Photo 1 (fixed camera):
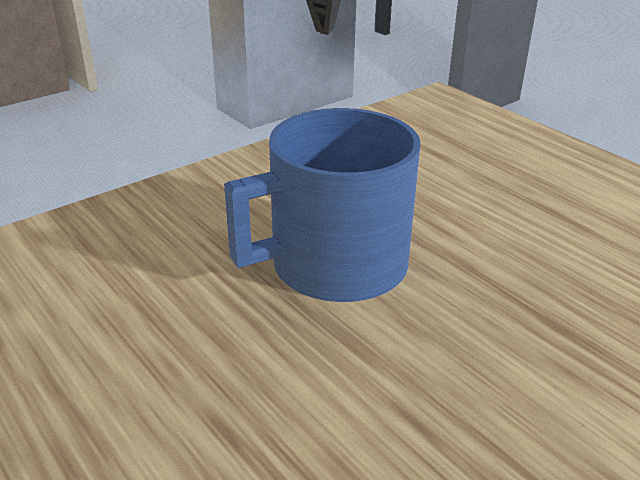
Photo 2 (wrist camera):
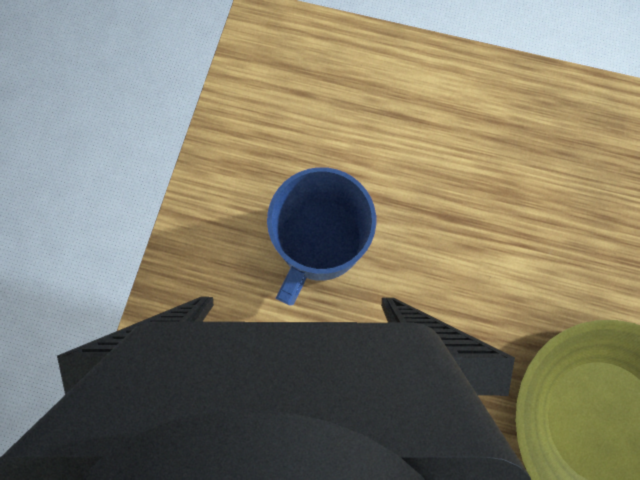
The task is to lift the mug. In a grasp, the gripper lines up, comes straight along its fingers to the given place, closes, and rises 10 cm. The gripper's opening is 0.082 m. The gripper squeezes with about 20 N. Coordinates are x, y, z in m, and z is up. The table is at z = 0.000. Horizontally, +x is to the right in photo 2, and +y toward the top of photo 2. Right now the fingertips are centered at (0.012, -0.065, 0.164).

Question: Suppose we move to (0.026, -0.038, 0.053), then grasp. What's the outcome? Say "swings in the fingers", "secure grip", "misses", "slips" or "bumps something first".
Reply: secure grip

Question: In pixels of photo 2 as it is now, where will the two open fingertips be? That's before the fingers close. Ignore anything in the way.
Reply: (272, 268) and (372, 268)

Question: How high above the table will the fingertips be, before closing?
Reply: 0.053 m
